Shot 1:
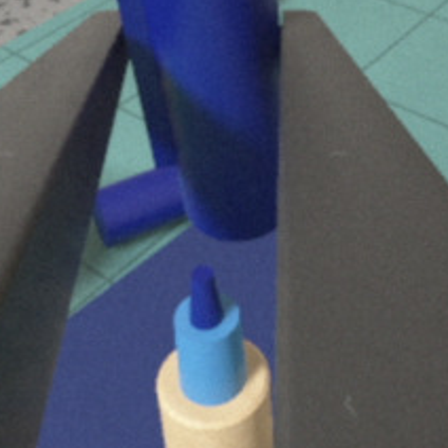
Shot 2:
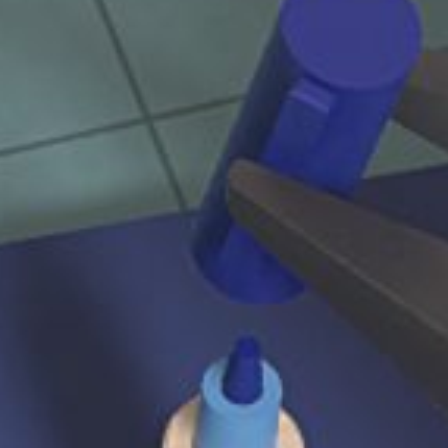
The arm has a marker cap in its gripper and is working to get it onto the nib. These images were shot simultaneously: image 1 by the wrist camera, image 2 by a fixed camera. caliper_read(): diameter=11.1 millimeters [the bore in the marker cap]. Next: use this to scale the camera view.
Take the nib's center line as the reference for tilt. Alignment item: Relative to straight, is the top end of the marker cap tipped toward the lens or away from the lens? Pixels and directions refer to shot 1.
The top end is tipped 9° toward the lens.

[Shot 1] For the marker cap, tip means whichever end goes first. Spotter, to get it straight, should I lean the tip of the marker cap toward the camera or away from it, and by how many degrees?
Toward the camera, 9°

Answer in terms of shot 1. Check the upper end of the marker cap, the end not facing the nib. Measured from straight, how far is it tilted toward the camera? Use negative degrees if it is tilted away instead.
9°

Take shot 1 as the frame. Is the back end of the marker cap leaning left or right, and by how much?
Left, 3°

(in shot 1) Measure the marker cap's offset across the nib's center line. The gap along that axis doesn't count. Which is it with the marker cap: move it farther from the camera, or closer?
Move it closer to the camera, 2.6 mm.

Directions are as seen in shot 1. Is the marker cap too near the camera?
No

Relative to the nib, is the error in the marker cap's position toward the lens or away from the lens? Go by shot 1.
Away from the lens

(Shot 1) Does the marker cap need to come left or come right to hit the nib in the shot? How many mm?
Left, 5.8 mm

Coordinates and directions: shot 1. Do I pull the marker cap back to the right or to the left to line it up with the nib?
left
